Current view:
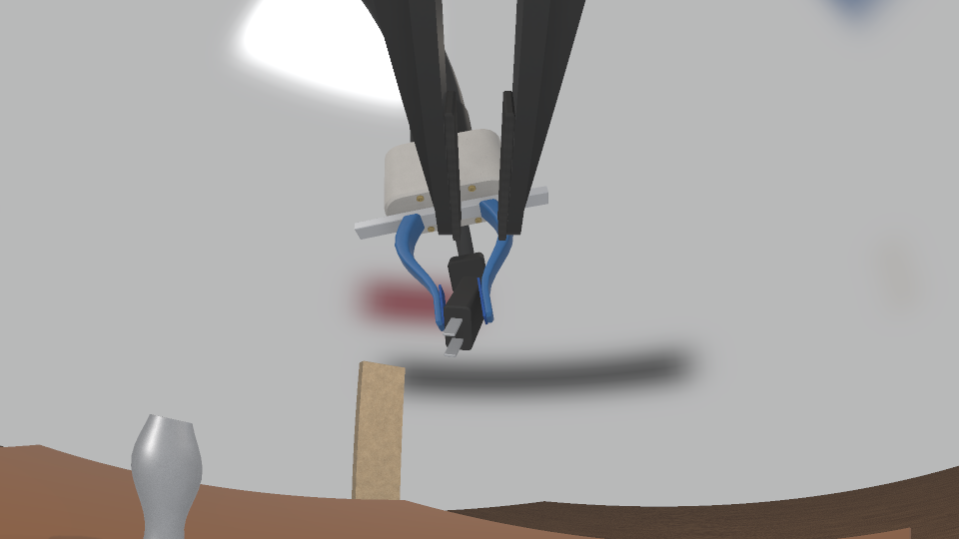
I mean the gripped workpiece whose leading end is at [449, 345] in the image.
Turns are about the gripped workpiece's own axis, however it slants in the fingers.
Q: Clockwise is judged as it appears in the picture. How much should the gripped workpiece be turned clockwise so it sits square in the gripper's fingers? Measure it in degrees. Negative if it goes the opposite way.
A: -9
